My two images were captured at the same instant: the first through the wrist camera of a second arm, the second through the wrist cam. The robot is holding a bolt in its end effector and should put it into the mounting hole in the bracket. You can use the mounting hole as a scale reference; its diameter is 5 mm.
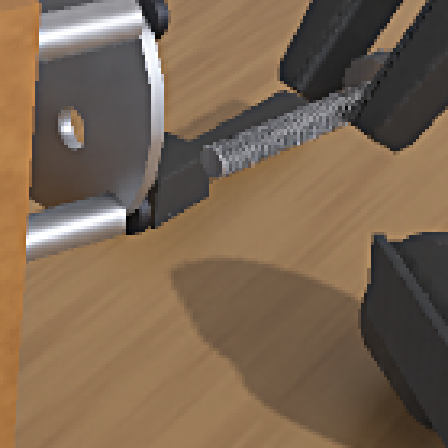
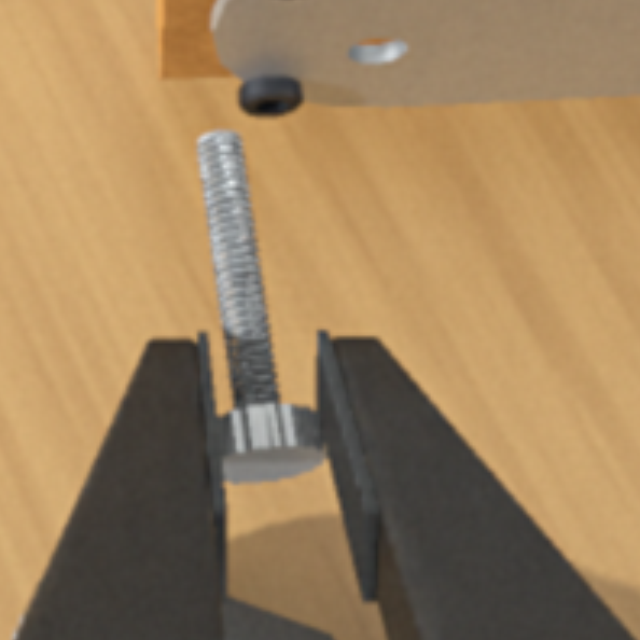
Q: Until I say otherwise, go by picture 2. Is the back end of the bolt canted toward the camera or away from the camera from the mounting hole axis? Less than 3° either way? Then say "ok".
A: Toward

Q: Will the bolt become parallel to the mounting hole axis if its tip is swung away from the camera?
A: No

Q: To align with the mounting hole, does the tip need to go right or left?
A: Right

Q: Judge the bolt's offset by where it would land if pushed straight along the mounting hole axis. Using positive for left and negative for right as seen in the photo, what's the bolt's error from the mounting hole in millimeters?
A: +13.9 mm

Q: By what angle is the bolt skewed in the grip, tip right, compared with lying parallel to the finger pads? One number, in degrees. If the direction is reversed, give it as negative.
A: -6

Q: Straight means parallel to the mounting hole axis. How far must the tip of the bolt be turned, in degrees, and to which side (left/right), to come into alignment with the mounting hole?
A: 4 degrees, right

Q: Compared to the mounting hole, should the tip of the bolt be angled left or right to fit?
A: Right.
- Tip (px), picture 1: (212, 163)
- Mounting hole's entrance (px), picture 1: (83, 125)
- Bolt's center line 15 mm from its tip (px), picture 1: (310, 122)
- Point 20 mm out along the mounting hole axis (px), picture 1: (219, 90)
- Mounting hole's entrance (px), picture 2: (377, 50)
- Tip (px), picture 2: (219, 140)
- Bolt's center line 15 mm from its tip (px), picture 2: (243, 305)
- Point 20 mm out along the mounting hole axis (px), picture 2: (401, 273)
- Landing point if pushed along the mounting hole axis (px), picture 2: (213, 60)
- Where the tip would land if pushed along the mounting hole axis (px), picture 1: (158, 178)

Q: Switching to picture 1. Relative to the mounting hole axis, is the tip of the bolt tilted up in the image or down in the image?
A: Down

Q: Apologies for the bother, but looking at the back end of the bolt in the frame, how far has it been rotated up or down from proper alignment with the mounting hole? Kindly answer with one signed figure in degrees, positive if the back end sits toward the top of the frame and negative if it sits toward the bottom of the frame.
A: +6°
